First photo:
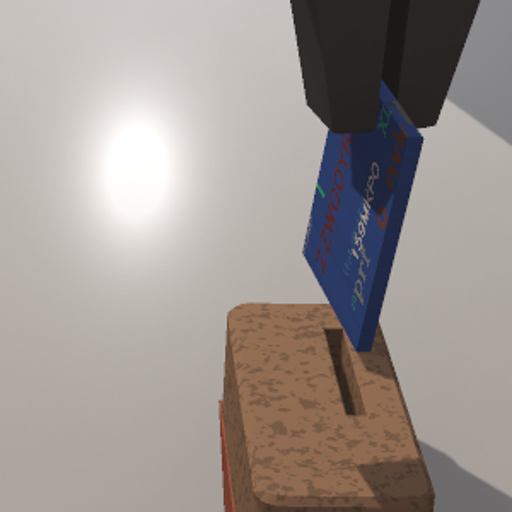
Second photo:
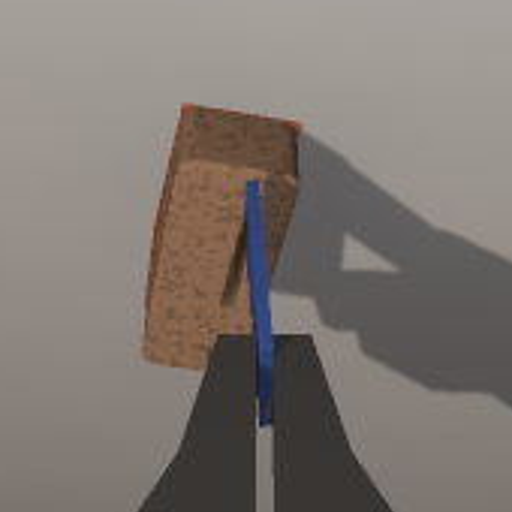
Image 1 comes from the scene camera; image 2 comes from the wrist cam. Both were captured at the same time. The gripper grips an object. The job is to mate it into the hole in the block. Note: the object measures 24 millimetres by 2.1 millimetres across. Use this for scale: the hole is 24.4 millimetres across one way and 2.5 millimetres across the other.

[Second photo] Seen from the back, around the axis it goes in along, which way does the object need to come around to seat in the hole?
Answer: Clockwise

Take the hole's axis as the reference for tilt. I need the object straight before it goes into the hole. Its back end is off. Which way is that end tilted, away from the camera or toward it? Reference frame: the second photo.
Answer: Away from the camera.

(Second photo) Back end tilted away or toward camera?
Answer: away

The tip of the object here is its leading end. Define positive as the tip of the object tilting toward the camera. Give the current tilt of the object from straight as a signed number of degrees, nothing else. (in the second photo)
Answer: 9

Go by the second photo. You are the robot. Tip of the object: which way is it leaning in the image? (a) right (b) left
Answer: b

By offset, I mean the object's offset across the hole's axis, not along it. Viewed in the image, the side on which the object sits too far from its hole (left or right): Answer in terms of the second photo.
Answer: Right

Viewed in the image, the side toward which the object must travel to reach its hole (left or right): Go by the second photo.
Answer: Left

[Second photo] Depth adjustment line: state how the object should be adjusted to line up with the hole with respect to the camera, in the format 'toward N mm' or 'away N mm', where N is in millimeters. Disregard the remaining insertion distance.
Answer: away 12.2 mm
